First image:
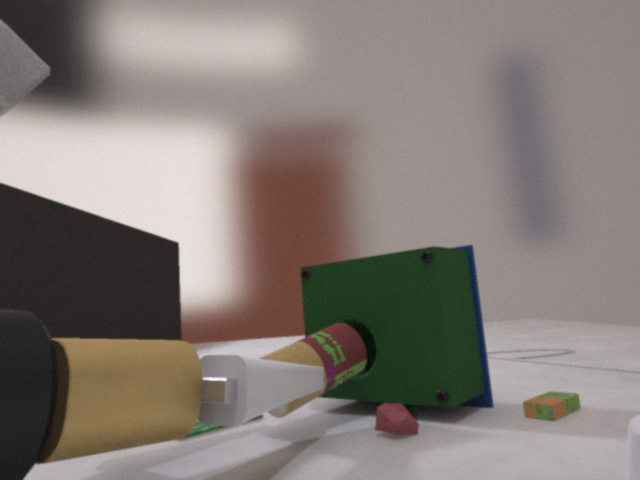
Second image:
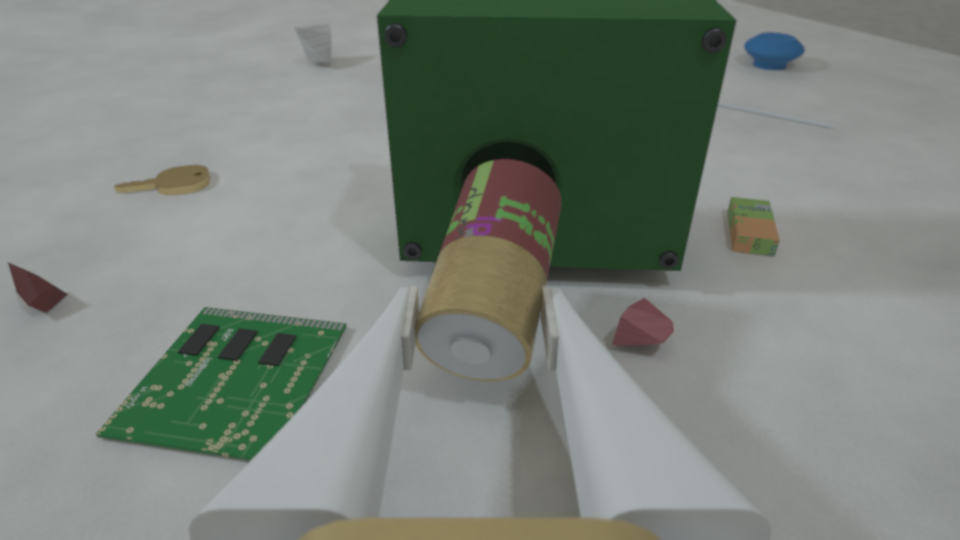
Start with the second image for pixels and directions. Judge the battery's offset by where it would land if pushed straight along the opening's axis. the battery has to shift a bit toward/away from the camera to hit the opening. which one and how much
away, 1.2 mm
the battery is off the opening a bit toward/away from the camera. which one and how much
toward, 1.2 mm
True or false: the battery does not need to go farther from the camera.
False
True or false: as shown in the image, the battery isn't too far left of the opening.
True
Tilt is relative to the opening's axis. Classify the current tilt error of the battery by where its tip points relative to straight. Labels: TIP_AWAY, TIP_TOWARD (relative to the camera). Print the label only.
TIP_TOWARD
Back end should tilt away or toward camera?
toward
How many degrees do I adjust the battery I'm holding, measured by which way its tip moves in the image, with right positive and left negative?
-8°
